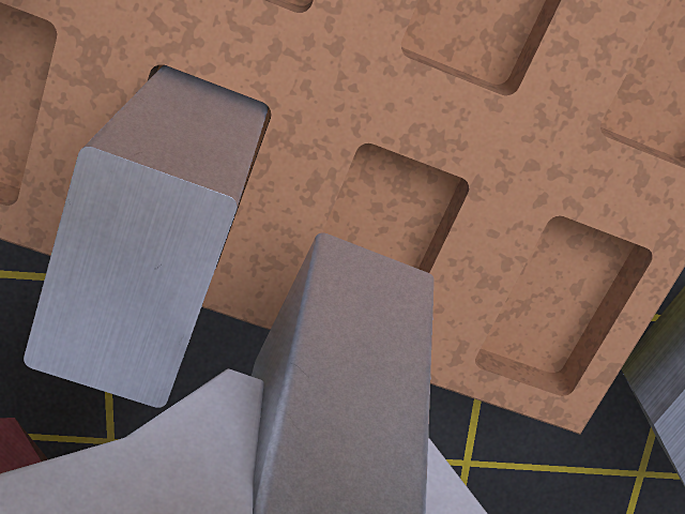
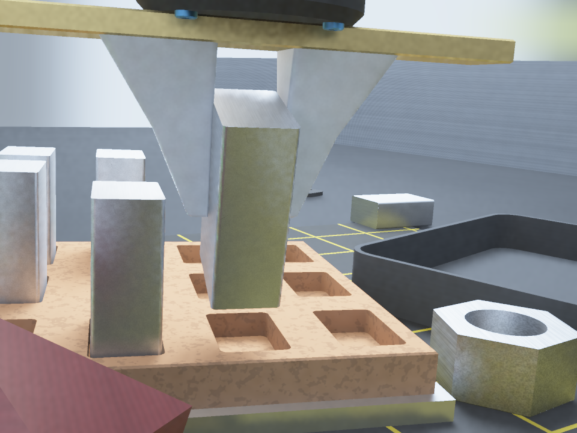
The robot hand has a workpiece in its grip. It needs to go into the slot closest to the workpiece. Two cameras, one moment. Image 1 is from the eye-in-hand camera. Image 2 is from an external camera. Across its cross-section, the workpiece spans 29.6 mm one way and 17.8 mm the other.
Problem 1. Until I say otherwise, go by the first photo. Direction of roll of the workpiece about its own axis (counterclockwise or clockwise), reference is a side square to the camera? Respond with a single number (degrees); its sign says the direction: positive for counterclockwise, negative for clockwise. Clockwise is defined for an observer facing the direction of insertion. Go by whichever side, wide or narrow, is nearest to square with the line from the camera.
-15
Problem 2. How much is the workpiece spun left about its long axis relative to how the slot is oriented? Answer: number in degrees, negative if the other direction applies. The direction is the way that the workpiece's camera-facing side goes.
-1
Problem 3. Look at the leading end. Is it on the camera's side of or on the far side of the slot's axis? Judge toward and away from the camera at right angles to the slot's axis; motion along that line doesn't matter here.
far side
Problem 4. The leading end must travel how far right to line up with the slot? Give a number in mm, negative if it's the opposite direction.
7.1
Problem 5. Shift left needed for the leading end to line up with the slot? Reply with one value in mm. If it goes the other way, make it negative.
-7.1
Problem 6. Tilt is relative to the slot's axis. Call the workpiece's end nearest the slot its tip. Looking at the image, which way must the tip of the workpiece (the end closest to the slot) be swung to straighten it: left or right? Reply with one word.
left
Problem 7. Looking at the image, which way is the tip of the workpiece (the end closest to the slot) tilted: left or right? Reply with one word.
right
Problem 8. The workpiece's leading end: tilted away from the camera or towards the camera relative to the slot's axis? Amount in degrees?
towards, 14 degrees
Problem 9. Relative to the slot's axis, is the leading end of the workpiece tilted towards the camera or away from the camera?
towards
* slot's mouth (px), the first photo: [380, 245]
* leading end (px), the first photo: [339, 323]
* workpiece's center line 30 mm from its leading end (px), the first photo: [310, 493]
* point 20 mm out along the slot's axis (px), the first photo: [386, 300]
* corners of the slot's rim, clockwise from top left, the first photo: [361, 139], [473, 182], [397, 340], [292, 304]
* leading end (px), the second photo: [237, 278]
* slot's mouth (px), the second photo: [246, 330]
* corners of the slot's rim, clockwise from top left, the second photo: [204, 313], [267, 312], [292, 349], [221, 352]
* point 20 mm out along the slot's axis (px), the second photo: [249, 262]
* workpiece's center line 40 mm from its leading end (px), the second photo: [249, 137]
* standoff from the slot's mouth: 17.6 mm
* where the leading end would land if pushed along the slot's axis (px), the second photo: [235, 340]
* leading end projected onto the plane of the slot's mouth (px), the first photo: [339, 272]
